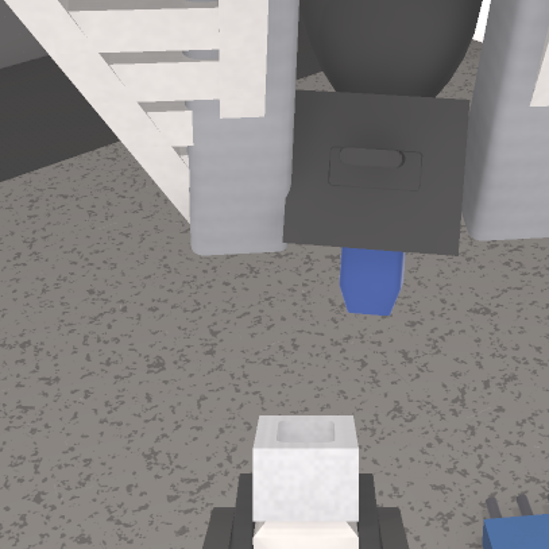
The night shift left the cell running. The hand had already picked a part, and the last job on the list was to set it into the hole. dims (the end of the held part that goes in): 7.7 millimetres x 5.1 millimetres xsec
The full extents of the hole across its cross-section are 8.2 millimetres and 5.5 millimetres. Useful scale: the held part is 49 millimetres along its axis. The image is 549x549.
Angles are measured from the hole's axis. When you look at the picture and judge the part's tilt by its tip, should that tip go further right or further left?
The tip should go further right.

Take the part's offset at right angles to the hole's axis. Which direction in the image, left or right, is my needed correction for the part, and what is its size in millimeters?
Left, 5.8 mm

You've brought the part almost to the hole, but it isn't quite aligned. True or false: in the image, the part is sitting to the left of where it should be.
False

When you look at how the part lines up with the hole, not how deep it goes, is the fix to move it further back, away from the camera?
Yes

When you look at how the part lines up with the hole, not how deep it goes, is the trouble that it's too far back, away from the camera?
No
